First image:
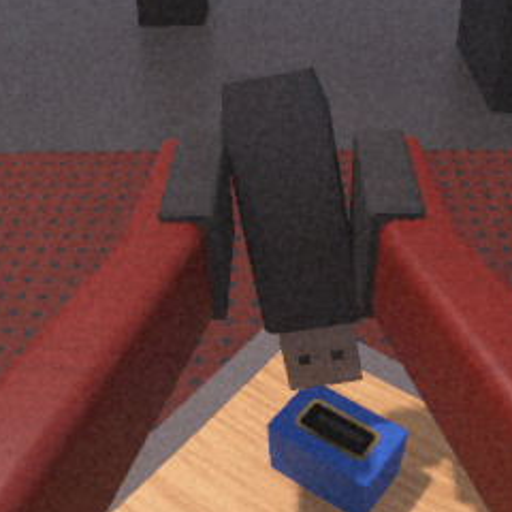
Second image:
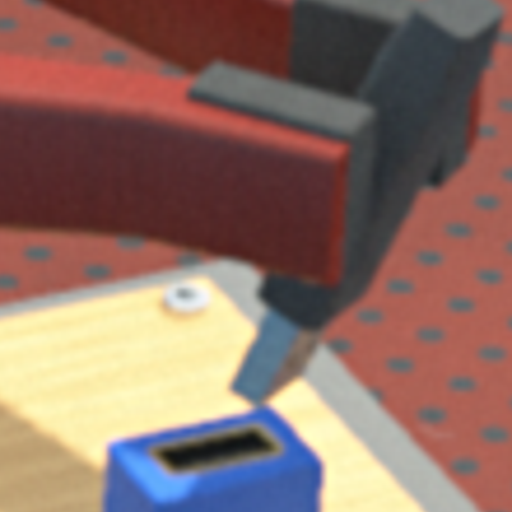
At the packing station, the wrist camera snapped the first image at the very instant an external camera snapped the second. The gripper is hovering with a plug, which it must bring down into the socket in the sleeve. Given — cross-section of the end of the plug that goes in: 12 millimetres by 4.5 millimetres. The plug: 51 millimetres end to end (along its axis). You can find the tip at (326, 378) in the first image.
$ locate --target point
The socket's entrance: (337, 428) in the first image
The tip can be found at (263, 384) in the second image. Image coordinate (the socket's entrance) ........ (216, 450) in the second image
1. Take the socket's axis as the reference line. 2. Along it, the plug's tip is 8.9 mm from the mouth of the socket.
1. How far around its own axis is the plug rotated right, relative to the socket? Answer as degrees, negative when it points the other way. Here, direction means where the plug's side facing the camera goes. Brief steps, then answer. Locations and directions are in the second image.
Across its tip, its midline runs from (246, 372) to (280, 395)
Matched to the socket, that would run from (255, 371) to (271, 396)
So it's rolled about 37° right
Final answer: 37
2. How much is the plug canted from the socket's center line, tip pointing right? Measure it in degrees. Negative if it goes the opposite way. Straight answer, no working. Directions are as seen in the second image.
-21
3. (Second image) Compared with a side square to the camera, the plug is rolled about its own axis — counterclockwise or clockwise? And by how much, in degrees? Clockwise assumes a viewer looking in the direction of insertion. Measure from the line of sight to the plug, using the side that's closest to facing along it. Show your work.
Across its tip, its midline runs from (246, 372) to (280, 395)
Square to the camera, that would run from (245, 374) to (281, 393)
So it's rolled about 13° clockwise
Final answer: Clockwise, 13 degrees
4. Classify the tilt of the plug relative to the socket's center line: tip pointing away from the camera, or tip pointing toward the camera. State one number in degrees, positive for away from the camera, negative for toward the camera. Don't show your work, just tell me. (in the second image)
-1
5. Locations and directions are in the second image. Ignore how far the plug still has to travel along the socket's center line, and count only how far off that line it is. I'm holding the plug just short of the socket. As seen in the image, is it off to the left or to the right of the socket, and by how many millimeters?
To the right, 4.8 mm
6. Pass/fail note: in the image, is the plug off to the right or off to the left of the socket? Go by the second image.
Off to the right
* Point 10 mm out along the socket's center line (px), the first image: (340, 395)
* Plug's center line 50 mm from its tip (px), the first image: (269, 78)
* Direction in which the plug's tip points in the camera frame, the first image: [0.17, 0.95, 0.26]
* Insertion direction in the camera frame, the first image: [0.00, 0.82, 0.57]
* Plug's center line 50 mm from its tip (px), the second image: (458, 14)
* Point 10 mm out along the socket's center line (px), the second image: (219, 373)
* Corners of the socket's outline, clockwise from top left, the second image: (153, 450), (257, 427), (278, 451), (173, 474)
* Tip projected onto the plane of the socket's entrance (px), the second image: (259, 453)
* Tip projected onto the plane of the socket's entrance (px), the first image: (324, 408)
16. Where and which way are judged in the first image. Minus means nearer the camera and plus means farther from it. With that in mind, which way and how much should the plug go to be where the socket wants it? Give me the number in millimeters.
-4.1 mm
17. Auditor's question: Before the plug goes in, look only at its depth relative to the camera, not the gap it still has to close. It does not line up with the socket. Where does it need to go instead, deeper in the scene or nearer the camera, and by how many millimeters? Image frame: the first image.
Nearer the camera, 4.1 mm
